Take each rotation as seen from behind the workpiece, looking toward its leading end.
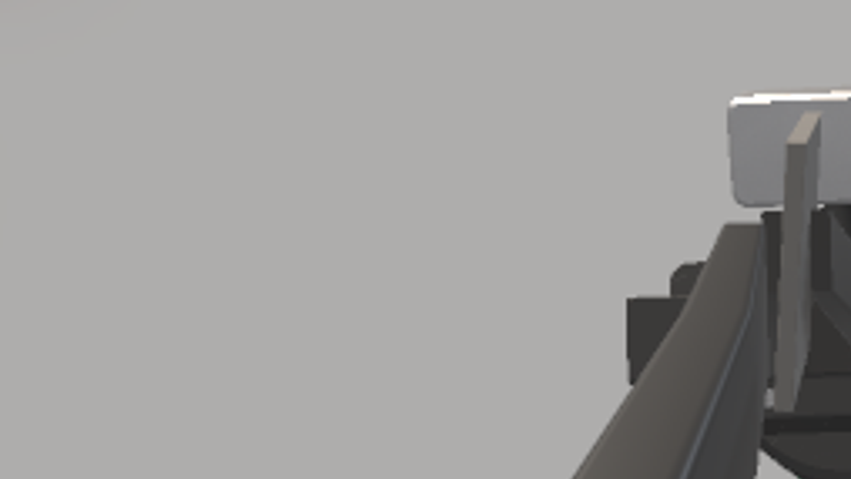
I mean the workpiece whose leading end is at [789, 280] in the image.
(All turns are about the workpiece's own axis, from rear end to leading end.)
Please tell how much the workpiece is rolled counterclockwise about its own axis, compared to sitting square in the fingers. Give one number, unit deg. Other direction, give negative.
6
